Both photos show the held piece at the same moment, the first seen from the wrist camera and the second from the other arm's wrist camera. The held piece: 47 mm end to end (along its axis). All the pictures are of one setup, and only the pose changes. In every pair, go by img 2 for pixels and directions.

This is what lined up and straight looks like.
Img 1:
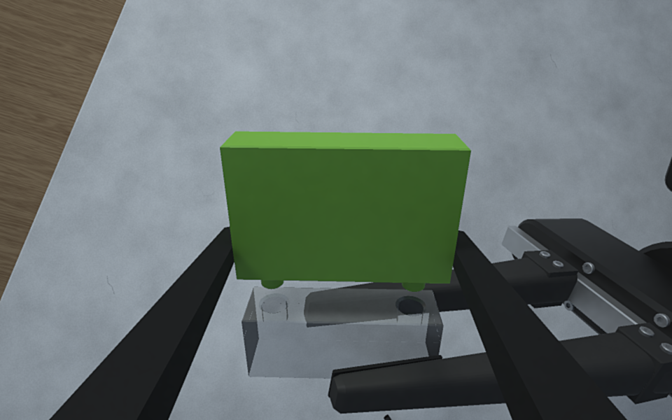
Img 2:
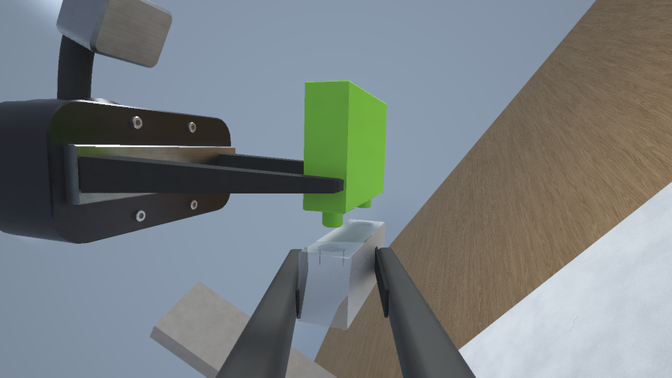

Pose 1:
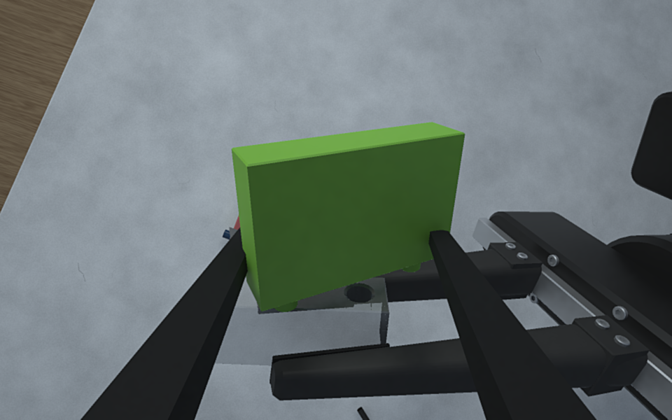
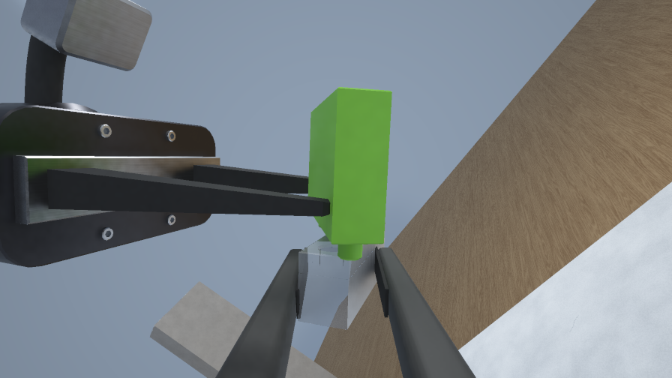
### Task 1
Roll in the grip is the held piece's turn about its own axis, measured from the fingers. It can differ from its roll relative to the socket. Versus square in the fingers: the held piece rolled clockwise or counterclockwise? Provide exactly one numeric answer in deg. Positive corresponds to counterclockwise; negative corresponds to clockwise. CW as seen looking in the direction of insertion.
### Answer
+28.1

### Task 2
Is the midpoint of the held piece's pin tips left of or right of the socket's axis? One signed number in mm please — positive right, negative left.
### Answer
-4.9

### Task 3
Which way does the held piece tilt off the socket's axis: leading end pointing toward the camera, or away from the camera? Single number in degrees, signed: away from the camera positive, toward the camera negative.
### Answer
-1.0

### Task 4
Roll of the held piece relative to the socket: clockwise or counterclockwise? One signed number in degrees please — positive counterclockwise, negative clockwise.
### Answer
+28.1

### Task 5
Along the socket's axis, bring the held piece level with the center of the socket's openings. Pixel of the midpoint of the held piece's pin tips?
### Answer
[336, 246]

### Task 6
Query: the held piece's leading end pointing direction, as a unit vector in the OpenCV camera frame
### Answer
[-0.04, 0.99, 0.10]

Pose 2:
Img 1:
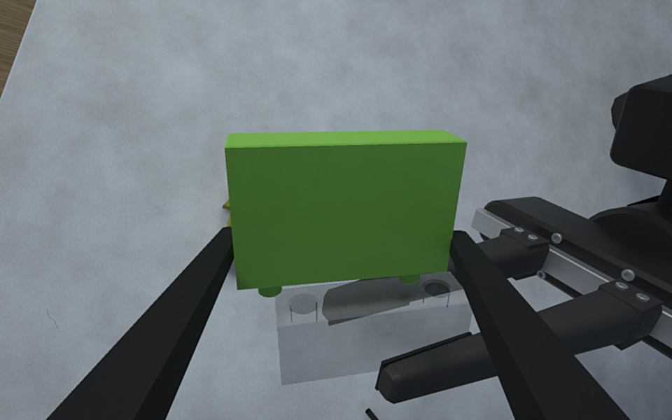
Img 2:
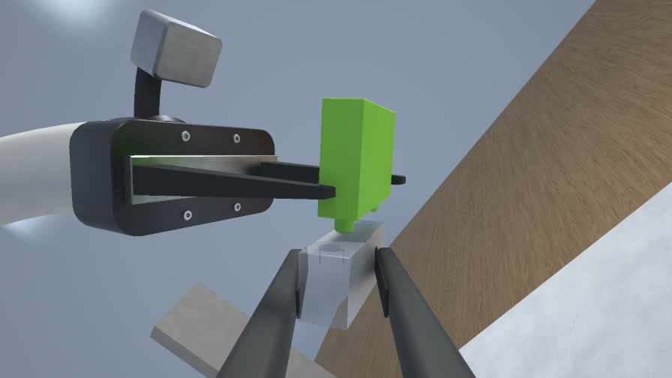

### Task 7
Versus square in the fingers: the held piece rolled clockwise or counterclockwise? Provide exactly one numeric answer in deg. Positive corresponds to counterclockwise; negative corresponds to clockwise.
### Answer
+12.3

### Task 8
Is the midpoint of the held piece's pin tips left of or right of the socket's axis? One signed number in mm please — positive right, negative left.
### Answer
+3.7

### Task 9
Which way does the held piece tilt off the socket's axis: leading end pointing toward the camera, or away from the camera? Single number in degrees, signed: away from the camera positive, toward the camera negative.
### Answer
+1.6

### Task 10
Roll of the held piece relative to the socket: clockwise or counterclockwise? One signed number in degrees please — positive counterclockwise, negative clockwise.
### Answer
-0.2

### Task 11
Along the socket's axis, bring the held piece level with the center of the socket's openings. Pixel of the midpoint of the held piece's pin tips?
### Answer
[358, 229]

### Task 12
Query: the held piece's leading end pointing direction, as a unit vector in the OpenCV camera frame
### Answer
[-0.05, 0.99, 0.14]

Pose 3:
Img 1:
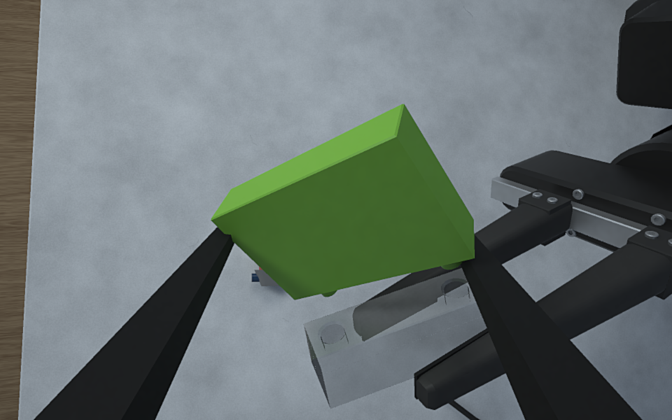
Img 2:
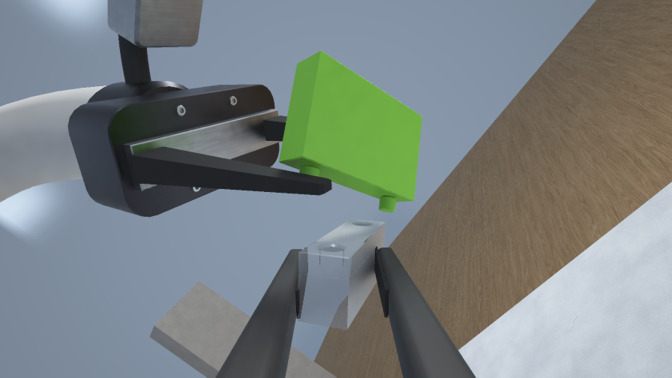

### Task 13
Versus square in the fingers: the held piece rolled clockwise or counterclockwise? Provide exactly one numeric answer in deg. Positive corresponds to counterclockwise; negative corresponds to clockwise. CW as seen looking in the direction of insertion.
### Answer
-14.8

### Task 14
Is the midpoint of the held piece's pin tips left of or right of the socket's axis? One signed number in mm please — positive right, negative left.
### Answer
0.0

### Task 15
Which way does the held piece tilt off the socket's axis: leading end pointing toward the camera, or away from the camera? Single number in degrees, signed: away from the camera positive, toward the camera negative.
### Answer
-20.0

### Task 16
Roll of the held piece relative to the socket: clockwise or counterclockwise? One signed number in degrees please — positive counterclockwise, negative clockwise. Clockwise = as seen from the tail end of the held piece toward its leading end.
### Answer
-31.1

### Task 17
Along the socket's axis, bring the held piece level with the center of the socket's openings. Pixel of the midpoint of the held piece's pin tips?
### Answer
[349, 234]

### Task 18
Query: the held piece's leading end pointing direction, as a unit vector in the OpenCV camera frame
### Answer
[-0.14, 0.96, -0.23]

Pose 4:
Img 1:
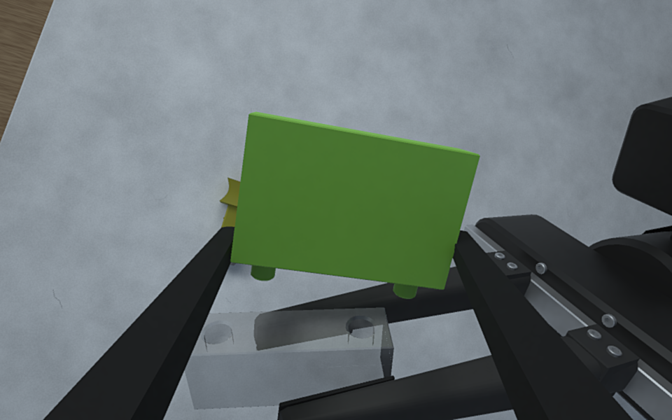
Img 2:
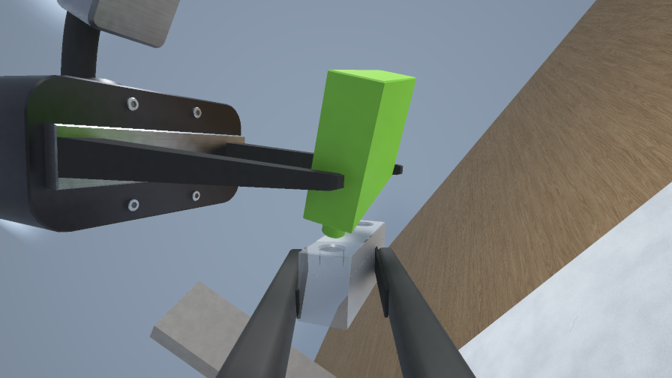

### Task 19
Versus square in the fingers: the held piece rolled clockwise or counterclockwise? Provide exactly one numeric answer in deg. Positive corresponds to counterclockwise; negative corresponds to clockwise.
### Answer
+6.8

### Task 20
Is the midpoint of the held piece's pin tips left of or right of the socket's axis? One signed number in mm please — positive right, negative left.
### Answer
+0.9

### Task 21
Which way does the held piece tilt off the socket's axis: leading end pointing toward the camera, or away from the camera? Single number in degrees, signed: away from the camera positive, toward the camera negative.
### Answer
+14.0

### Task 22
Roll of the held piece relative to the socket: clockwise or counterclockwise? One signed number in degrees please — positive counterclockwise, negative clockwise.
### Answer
+1.0

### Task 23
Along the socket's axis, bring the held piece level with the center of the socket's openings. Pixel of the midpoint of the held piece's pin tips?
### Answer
[351, 243]

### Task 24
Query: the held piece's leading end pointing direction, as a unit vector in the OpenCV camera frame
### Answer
[-0.18, 0.92, 0.35]

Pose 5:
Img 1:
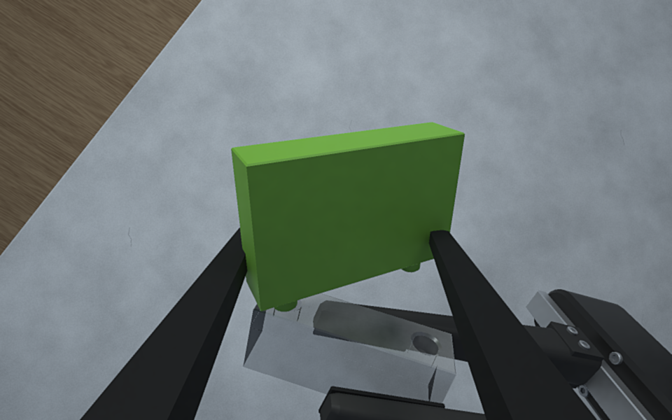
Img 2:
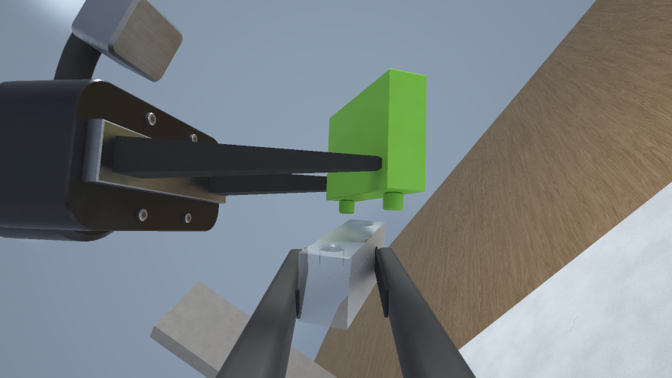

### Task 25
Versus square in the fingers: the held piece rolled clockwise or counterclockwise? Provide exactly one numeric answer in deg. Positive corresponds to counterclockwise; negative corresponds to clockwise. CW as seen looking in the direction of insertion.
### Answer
+27.9

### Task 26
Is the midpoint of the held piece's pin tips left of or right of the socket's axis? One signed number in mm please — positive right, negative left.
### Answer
+6.5

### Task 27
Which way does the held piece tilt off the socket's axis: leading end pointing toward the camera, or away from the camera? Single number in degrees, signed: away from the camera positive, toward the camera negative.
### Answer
-12.7

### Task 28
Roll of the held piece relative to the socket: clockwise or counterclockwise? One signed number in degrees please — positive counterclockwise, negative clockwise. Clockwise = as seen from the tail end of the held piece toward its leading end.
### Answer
+37.6

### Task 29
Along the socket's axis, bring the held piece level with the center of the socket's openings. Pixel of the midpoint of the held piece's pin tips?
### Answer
[365, 232]

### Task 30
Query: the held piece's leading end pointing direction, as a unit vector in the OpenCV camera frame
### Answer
[-0.04, 0.99, -0.11]
